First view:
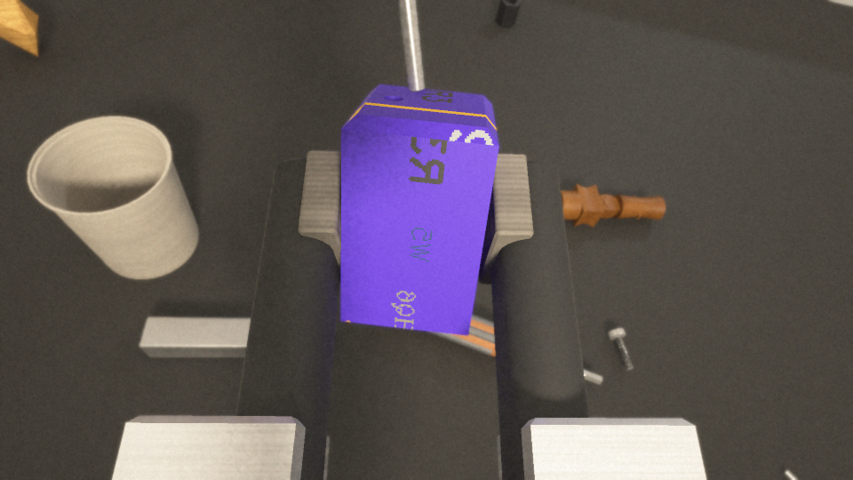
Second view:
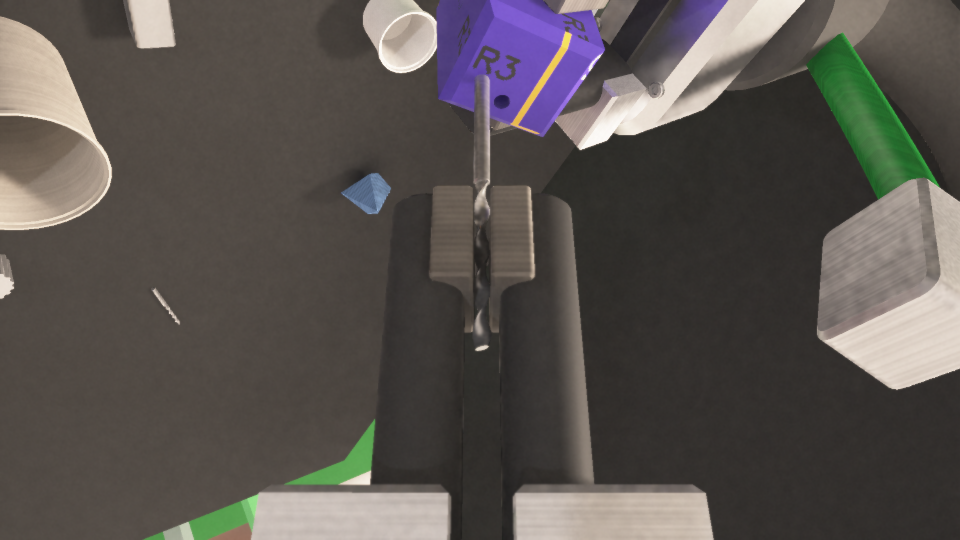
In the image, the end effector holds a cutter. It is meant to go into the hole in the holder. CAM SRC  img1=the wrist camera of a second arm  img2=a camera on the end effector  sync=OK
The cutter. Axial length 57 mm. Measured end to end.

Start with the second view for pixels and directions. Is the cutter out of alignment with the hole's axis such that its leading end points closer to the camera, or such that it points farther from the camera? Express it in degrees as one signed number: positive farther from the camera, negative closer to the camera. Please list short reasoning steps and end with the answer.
If it were straight, the cutter would be seen about 34° from end-on
It's seen about 45° from end-on
Its tail end leans 45 - 34 = 11° farther from the camera, so its leading end points closer to the camera
So: -11
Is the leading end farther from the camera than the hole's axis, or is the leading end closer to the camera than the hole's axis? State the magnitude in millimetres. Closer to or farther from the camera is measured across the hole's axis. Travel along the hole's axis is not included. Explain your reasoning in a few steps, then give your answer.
The second view: leading end at [481, 78], hole at [501, 101]
The first view: leading end at [416, 90], hole at [393, 98]
Let g be the gap along the axis, d the offset away from the second view's camera, and s the offset to the right in the second view
s ≈ -3.6 mm
In the second view it looks -5.0 mm out along the axis: 0.6 g + 0.8 d + 0.02 s = -5.0
In the first view it looks 1.8 mm out along the axis: 0.97 g - 0.1 d - 0.21 s = 1.8
Solving: g = 0.4 mm, d = -6.5 mm
So: 6.5 mm closer
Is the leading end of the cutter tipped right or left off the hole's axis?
Right
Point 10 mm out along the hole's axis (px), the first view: [396, 37]
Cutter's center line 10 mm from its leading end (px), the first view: [410, 32]
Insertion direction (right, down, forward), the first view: [-0.08, 0.87, 0.49]
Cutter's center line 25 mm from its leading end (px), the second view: [481, 181]
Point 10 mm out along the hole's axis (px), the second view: [506, 132]
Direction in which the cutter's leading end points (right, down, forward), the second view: [0.00, -0.90, 0.44]
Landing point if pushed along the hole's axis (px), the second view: [481, 77]
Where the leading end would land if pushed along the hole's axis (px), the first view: [416, 92]
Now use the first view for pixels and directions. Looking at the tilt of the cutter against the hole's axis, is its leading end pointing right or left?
Right
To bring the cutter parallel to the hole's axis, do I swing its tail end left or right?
Right
